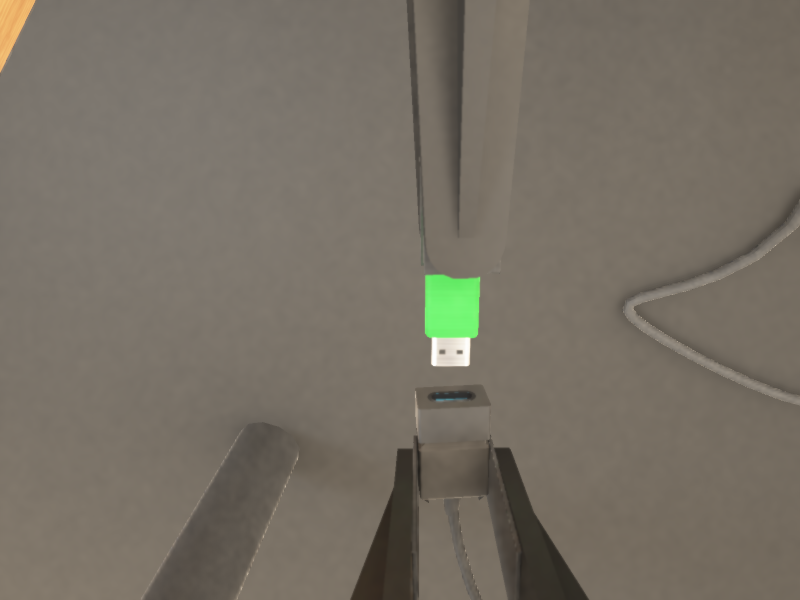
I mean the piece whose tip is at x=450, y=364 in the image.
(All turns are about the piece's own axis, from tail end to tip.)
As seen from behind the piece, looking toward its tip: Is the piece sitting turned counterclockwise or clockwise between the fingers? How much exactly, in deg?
5° clockwise
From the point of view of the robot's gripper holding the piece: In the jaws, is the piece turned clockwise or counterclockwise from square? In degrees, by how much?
5° clockwise
